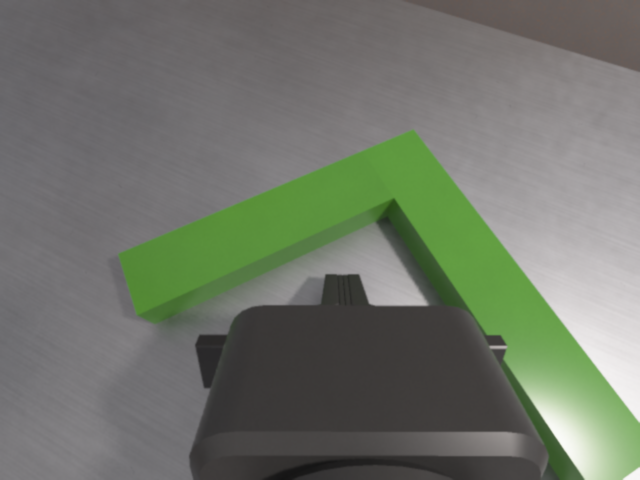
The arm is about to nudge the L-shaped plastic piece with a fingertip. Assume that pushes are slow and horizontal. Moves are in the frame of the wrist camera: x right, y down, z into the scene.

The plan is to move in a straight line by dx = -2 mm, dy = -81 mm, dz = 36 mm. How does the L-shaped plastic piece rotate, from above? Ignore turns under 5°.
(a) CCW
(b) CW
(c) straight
b
